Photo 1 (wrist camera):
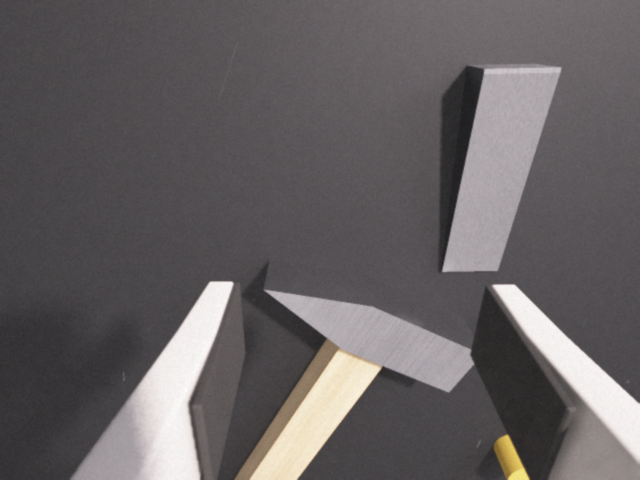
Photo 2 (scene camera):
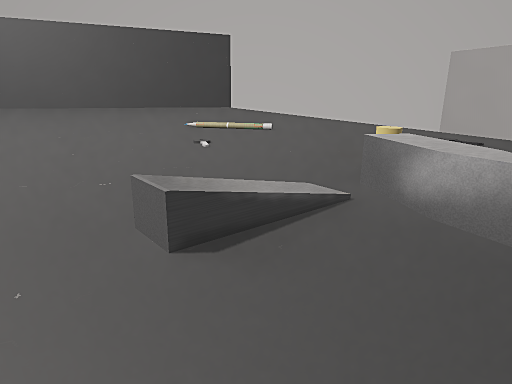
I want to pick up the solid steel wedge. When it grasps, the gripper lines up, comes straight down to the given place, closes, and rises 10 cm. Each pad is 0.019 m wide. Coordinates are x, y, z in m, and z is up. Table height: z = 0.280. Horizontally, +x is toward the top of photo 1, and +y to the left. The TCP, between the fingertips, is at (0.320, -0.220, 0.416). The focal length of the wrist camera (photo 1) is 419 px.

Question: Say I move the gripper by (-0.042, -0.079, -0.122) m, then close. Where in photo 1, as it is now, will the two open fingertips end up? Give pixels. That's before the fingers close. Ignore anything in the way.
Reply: (436, 241) and (533, 242)

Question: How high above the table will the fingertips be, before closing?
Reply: 0.014 m

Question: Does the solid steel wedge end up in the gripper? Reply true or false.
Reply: false
